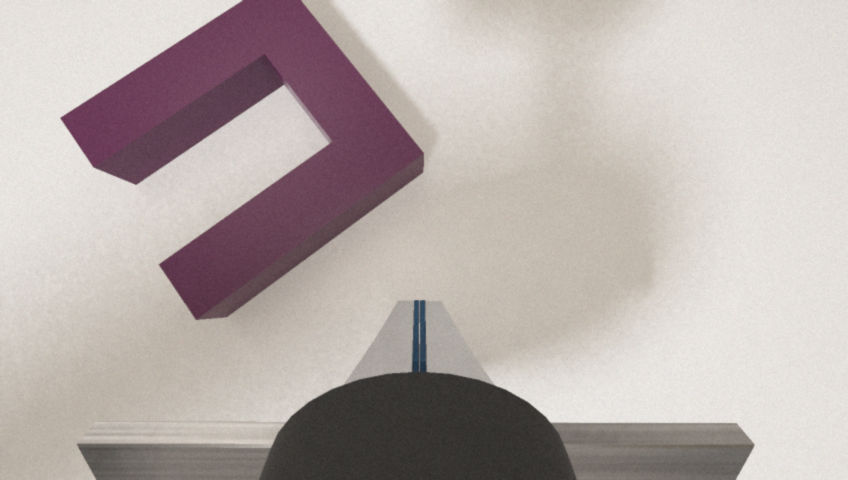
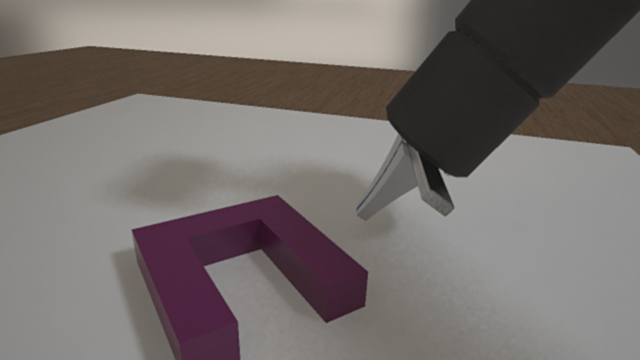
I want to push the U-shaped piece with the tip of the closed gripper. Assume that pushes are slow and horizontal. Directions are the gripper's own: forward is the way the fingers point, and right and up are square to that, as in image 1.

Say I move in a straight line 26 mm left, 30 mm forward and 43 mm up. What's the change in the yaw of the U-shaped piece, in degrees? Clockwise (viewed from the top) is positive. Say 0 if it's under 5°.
-10

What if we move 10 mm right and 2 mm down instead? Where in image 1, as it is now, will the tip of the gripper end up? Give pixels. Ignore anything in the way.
[449, 313]

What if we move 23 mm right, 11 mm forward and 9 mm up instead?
[487, 268]

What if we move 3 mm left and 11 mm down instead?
[411, 333]
